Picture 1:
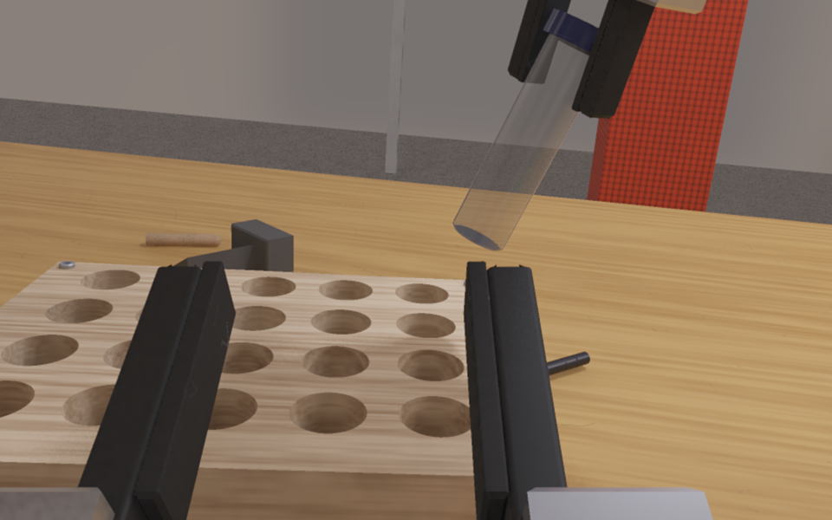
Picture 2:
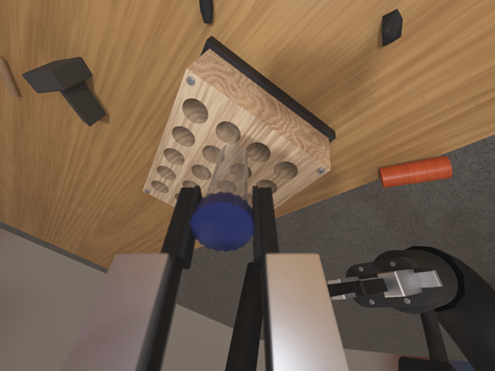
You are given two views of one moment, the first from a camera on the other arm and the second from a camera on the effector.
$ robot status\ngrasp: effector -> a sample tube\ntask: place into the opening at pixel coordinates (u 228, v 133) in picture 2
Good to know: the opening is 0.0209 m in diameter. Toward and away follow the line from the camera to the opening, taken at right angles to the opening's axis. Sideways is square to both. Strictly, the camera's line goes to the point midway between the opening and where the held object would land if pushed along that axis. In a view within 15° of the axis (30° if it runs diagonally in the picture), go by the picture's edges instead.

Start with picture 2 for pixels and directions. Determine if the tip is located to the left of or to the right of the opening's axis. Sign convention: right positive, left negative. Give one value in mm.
10.4
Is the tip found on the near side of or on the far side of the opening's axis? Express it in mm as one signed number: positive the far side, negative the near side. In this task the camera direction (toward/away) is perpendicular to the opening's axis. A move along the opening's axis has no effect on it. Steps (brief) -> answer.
Picture 2: tip at x=233, y=156, opening at x=228, y=133
Picture 1: tip at x=476, y=237, opening at x=425, y=325
Let g be the gap along the axis, d the offset away from picture 2's camera, and s the offset to the right in picture 2
s ≈ 10.4 mm
In picture 2 it looks 11.5 mm out along the axis: 0.61 g + 0.79 d - 0.04 s = 11.5
In picture 1 it looks 29.2 mm out along the axis: 0.91 g - 0.1 d - 0.4 s = 29.2
Solving: g = 35.3 mm, d = -12.2 mm
Final answer: -12.2
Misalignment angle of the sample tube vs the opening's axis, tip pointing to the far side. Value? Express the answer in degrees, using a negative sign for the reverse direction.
22
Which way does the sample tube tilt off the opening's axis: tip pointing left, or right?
Left
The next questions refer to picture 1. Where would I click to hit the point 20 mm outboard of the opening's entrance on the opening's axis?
x=429, y=271
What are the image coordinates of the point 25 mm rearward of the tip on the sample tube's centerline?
x=513, y=168
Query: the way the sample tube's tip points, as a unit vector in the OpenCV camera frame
[-0.43, 0.85, 0.29]
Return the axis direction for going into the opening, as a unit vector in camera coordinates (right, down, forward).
[-0.06, 0.94, 0.33]
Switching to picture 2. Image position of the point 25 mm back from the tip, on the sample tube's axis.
x=231, y=172
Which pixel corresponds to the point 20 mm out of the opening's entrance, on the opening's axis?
x=220, y=148
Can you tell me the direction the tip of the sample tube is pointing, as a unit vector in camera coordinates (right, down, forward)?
[0.00, -0.48, 0.87]
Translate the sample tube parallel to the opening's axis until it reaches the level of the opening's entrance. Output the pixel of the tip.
x=245, y=127
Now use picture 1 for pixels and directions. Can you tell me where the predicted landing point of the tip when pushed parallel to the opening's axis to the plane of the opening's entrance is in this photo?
x=467, y=337
